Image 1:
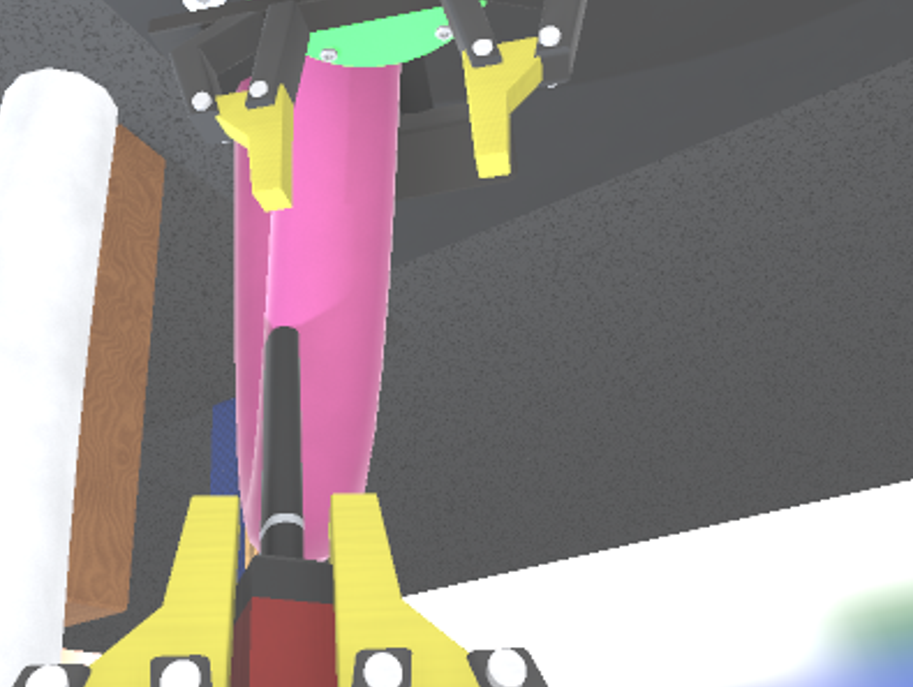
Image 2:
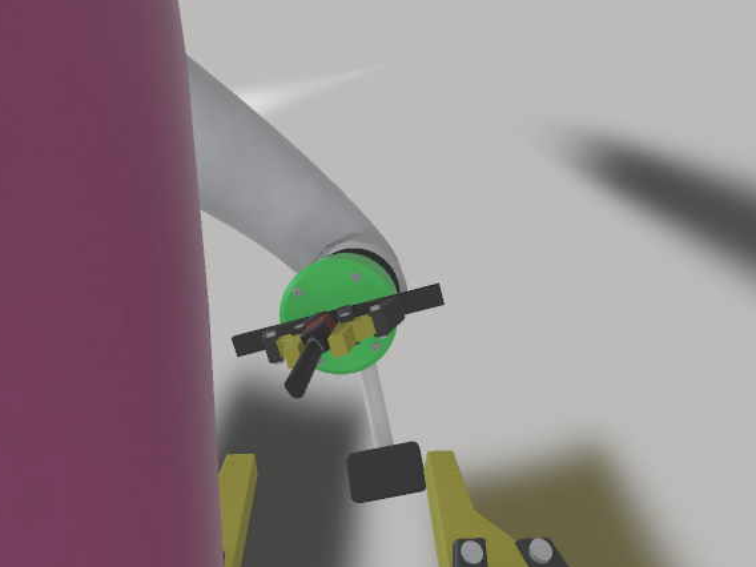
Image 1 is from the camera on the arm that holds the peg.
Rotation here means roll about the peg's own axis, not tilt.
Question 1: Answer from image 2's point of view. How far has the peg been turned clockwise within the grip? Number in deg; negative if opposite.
-17

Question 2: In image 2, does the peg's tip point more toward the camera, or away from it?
toward

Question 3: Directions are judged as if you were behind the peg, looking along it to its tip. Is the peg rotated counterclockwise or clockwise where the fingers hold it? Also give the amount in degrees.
17 degrees clockwise
